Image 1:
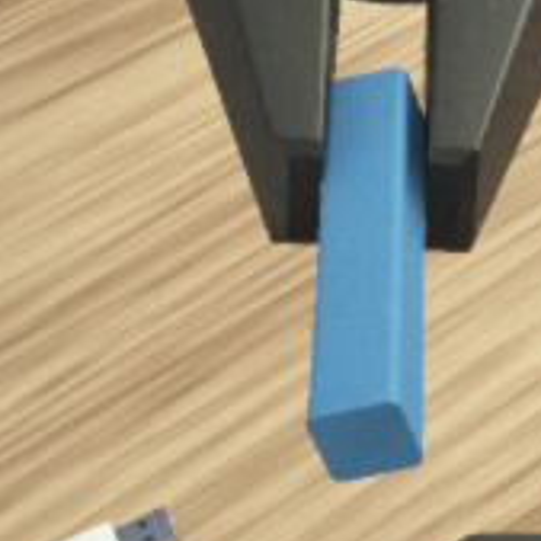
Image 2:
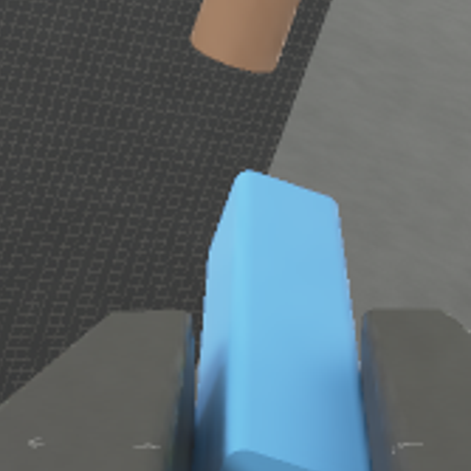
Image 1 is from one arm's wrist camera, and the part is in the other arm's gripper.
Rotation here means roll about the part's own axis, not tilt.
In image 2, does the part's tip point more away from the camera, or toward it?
Away
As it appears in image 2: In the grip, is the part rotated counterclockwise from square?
No
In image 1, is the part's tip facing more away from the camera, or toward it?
Toward
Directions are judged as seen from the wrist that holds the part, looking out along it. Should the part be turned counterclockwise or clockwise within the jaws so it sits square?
Counterclockwise
